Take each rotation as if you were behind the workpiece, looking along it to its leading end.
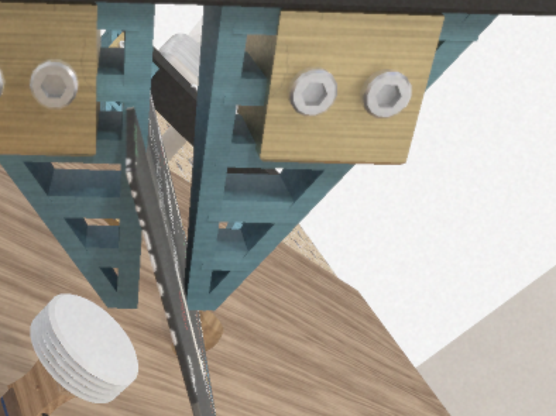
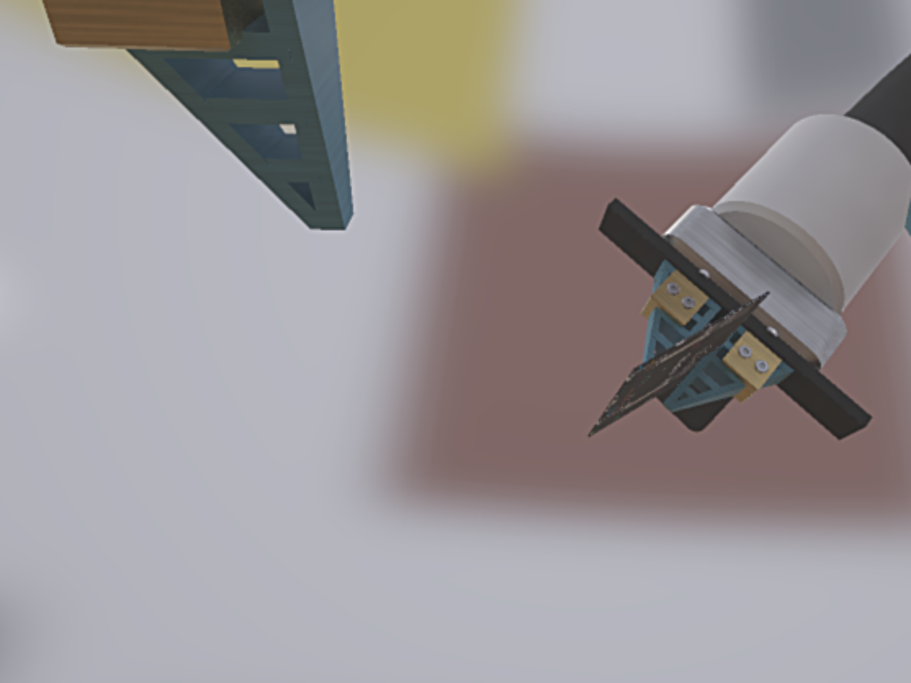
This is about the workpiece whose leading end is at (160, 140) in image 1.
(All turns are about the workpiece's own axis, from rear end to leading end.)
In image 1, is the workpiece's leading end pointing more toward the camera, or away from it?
Away

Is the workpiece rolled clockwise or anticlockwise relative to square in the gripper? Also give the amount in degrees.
17 degrees anticlockwise
